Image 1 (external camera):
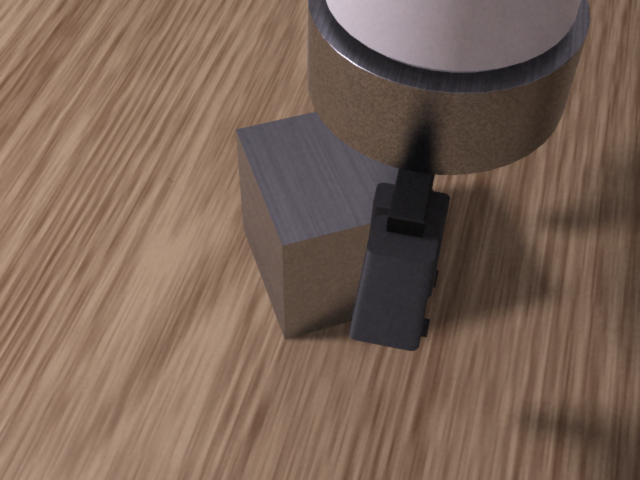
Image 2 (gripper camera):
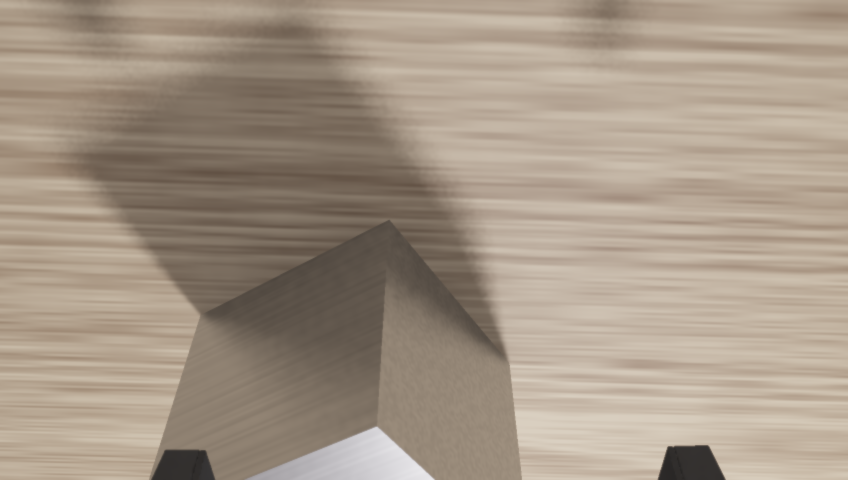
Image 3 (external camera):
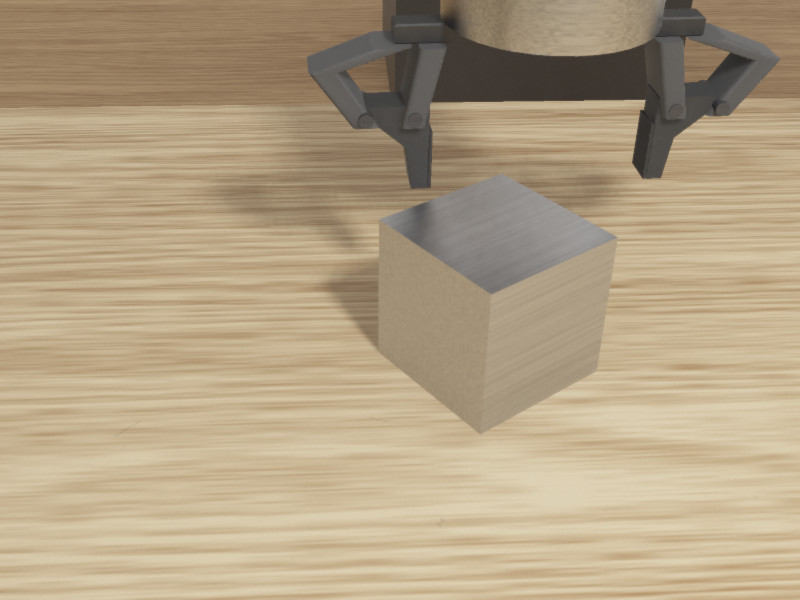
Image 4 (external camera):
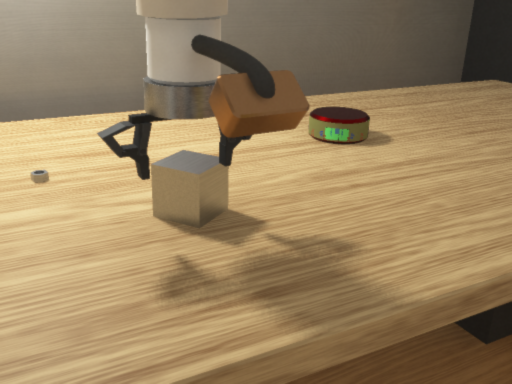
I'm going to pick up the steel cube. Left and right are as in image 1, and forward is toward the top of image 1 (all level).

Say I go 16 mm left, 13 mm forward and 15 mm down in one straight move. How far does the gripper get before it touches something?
About 6 mm
